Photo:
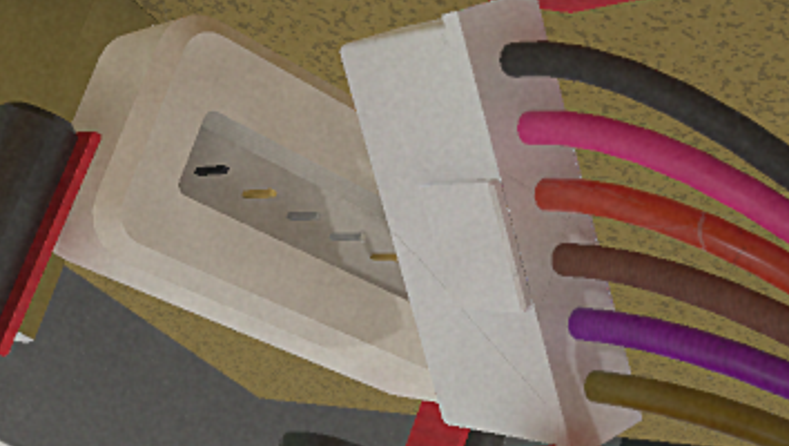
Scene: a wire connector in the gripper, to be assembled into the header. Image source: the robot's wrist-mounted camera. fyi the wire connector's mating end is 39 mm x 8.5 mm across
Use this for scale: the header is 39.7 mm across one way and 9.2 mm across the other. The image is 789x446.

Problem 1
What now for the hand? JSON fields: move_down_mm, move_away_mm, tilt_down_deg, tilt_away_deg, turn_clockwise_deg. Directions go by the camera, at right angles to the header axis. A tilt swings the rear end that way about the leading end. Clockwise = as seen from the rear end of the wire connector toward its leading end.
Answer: {"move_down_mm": -0.2, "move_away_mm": -0.2, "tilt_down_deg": 0, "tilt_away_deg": 0, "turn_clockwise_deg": -49}

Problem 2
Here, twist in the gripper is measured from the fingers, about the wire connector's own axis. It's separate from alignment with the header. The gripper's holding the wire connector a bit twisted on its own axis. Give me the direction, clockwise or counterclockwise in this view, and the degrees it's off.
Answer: Counterclockwise, 18°

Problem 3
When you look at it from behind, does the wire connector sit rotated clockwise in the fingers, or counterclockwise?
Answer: counterclockwise

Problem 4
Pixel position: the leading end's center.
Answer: [424, 227]

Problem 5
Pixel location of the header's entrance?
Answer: [348, 226]

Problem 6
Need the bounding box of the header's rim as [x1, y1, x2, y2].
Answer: [175, 106, 494, 330]

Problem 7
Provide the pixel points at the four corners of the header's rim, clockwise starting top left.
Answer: [208, 106], [494, 256], [470, 330], [175, 191]

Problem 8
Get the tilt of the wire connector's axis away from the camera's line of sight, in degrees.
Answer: 36

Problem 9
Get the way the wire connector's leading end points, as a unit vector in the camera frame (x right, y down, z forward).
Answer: [-0.62, 0.01, 0.79]

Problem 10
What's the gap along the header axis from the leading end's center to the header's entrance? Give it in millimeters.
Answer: 13.5 mm

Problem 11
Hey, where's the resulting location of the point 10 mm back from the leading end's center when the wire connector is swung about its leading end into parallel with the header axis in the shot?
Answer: [488, 227]

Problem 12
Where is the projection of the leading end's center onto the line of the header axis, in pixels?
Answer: [423, 225]

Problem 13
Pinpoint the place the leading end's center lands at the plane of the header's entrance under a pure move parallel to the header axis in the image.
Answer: [350, 228]
